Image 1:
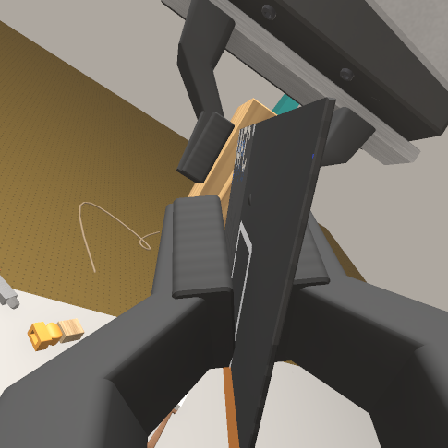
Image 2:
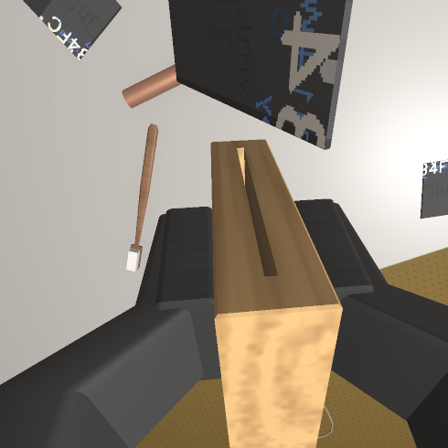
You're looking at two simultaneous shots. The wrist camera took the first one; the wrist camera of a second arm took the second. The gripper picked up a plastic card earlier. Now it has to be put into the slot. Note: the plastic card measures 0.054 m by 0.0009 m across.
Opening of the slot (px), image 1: (221, 194)
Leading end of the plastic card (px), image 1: (228, 212)
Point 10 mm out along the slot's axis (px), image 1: (223, 199)
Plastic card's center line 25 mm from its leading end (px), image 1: (233, 229)
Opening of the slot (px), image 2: (250, 191)
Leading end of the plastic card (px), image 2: (230, 105)
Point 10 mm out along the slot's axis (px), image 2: (249, 139)
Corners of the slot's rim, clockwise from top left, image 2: (237, 148), (244, 148), (277, 273), (263, 274)
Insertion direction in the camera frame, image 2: [0.02, 0.79, 0.61]
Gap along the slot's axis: 15.2 mm
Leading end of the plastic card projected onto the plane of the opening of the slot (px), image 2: (234, 187)
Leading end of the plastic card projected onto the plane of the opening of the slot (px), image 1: (225, 204)
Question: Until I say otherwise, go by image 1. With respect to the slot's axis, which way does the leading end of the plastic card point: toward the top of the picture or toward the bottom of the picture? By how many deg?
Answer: 1° down
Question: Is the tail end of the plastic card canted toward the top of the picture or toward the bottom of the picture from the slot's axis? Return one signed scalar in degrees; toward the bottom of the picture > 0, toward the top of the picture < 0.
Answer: -1
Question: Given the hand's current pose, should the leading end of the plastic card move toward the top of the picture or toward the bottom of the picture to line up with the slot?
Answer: Up
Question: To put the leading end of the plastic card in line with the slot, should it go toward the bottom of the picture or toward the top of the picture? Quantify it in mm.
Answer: 3.8 mm up
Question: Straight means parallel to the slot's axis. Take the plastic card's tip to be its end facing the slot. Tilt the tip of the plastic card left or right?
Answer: Left
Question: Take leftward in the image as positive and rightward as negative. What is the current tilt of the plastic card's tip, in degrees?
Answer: -2°
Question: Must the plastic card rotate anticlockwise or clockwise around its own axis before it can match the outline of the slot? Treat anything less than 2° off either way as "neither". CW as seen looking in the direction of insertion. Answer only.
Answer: Clockwise
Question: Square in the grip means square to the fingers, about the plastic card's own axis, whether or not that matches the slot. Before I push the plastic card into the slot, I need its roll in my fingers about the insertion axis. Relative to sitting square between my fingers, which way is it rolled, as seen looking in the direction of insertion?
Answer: Clockwise
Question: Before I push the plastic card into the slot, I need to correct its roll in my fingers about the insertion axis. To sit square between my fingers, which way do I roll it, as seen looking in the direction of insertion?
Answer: Counterclockwise
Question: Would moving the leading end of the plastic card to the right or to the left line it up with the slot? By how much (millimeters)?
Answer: 1.3 mm left
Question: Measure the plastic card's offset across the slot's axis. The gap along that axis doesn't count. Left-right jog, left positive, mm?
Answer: 1.3 mm
